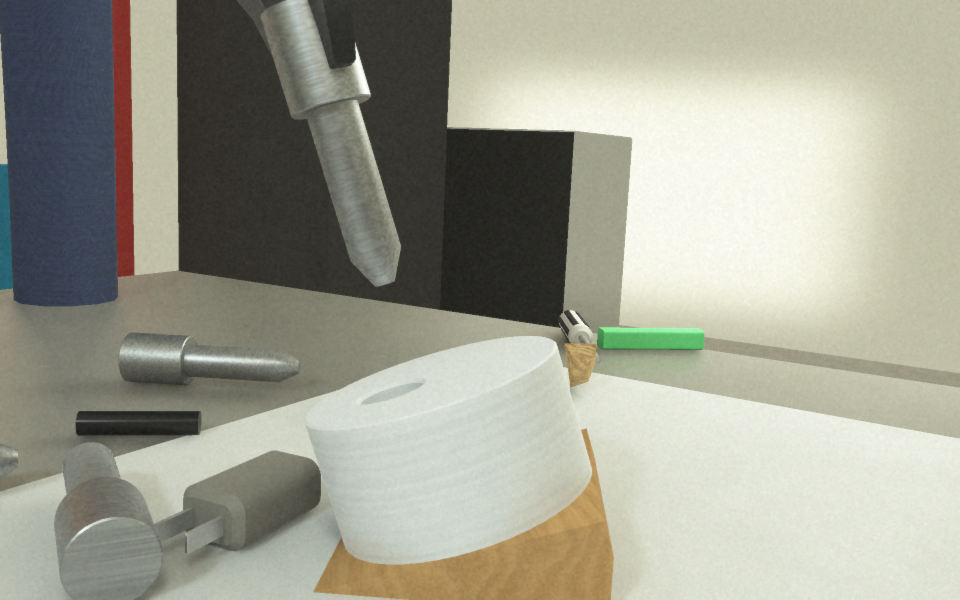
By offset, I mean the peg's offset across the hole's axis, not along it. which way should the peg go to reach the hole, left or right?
left
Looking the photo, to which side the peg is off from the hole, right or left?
Right
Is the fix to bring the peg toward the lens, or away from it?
Toward the lens, 8 mm.
